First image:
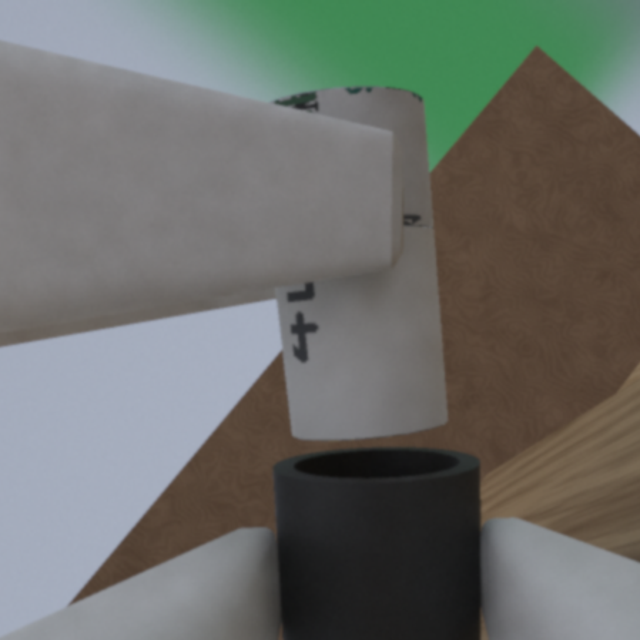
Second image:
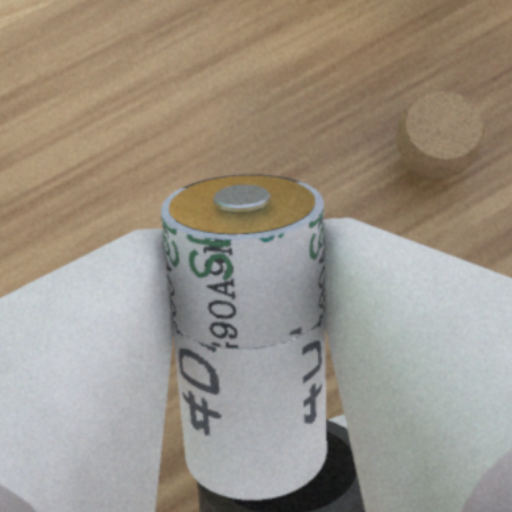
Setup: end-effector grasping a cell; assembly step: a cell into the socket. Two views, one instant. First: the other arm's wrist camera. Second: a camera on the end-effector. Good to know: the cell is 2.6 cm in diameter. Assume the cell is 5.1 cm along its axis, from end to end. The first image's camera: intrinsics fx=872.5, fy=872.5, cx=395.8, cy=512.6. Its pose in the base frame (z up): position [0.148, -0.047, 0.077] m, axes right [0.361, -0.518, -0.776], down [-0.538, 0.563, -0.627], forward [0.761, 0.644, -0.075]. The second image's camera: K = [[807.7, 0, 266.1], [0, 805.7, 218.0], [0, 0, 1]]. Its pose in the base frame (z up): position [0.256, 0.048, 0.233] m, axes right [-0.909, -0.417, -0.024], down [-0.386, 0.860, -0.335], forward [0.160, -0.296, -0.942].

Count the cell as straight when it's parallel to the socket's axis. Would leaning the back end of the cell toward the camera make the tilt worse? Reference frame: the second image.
Yes
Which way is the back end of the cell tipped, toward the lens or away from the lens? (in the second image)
Toward the lens
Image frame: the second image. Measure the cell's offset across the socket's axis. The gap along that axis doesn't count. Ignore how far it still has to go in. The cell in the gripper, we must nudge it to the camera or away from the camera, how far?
Away from the camera, 1.4 mm.
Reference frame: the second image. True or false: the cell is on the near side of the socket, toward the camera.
True
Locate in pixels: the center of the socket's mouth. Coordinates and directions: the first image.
(376,462)
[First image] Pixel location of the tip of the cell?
(370,429)
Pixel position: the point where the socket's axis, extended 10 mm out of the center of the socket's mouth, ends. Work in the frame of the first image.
(374,400)
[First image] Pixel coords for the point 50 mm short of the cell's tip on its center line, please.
(339,107)
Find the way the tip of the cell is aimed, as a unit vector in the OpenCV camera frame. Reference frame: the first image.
[0.09, 0.97, 0.22]
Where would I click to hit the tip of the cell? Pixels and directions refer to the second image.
(256,450)
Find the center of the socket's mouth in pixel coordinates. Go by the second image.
(285,465)
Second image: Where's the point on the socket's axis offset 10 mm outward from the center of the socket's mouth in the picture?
(283,420)
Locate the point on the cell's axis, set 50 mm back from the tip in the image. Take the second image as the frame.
(242,202)
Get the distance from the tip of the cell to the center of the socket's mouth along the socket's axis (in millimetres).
4.8 mm
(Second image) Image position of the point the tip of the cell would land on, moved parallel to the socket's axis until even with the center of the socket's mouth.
(257,471)
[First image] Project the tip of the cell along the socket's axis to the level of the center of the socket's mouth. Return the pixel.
(371,457)
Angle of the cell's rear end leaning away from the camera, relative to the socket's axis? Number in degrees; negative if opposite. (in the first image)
0
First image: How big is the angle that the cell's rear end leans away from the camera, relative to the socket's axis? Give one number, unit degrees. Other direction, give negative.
0
